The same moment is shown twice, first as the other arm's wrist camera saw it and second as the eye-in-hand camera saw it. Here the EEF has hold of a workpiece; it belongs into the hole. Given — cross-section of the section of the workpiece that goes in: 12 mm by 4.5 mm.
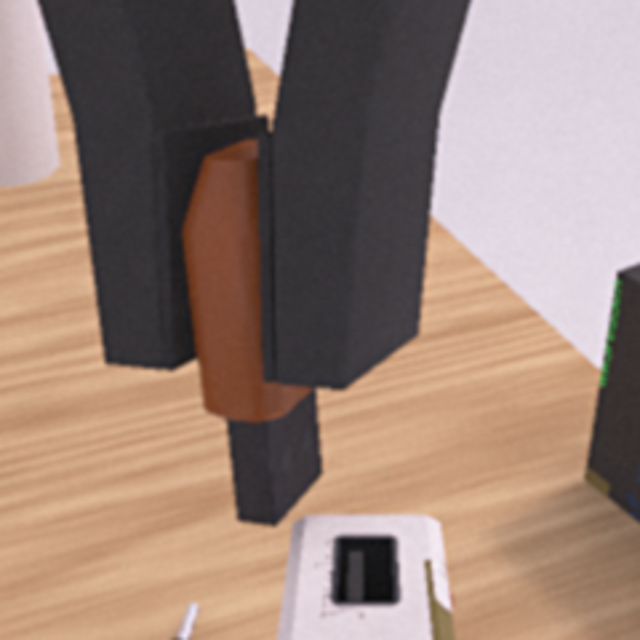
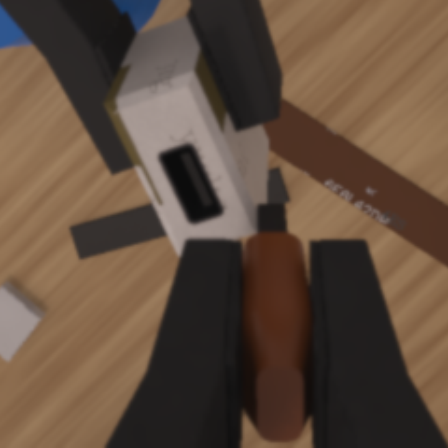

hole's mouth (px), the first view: x=365, y=568
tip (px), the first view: x=281, y=498
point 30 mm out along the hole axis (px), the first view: x=365, y=249
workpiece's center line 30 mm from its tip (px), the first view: x=254, y=210
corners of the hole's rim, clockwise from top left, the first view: x=339, y=537, x=392, y=537, x=395, y=603, x=335, y=603
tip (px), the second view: x=271, y=237
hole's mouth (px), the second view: x=191, y=184
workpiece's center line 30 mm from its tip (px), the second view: x=278, y=370
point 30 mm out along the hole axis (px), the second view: x=164, y=315
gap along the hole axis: 1.3 mm
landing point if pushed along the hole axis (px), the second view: x=271, y=232
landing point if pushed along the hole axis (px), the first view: x=282, y=510
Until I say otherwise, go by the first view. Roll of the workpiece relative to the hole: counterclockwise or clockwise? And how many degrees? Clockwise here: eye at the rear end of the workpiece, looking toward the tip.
clockwise, 21°
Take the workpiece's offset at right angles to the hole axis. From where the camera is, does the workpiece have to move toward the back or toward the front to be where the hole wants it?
front
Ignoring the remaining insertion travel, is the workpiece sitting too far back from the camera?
Yes.
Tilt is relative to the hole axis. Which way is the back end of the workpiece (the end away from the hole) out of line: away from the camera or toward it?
Toward it
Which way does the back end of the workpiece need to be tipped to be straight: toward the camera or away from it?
The back end needs to be tipped away from the camera.
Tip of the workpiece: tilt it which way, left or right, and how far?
4° to the left
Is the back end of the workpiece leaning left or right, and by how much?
Left, 4°
